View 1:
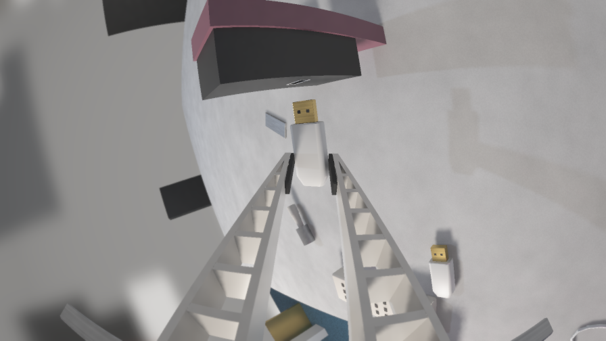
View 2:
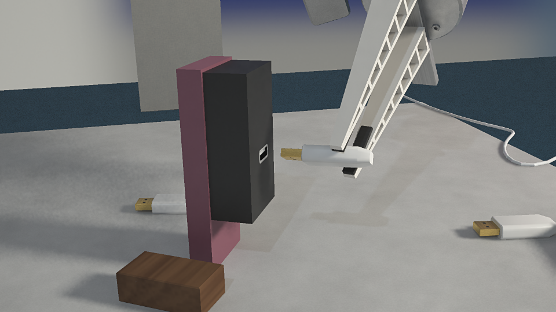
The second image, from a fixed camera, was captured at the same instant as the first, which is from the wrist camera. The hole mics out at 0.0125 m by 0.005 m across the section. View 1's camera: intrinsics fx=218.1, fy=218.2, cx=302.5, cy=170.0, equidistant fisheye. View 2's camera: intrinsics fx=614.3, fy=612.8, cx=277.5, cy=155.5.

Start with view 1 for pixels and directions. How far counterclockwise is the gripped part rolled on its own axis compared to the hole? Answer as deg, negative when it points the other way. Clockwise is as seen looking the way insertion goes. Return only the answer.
-27
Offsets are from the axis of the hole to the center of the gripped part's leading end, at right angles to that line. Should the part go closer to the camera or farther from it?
Farther
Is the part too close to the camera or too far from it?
Too close
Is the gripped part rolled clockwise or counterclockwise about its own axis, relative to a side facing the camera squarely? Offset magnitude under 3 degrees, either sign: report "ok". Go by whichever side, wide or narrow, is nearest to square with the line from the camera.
Counterclockwise
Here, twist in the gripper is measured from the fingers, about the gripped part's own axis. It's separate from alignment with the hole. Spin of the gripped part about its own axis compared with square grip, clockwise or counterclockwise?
Counterclockwise
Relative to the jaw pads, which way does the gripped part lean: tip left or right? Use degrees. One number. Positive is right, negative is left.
-8
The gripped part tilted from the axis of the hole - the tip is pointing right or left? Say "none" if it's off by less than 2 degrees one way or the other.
none
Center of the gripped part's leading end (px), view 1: (303, 100)
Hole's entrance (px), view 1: (298, 82)
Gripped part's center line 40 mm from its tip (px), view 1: (312, 172)
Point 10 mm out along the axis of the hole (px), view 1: (300, 100)
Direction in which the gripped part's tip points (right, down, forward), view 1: [-0.13, -0.95, -0.27]
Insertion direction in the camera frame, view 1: [-0.15, -0.95, -0.28]
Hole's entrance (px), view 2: (263, 153)
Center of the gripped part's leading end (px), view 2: (283, 154)
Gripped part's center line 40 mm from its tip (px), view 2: (357, 157)
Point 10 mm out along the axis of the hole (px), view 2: (281, 154)
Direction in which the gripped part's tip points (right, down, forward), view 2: [-0.96, -0.04, 0.28]
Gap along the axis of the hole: 11 mm
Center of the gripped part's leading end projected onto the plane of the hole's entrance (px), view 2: (264, 152)
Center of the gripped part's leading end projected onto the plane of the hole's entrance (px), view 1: (300, 81)
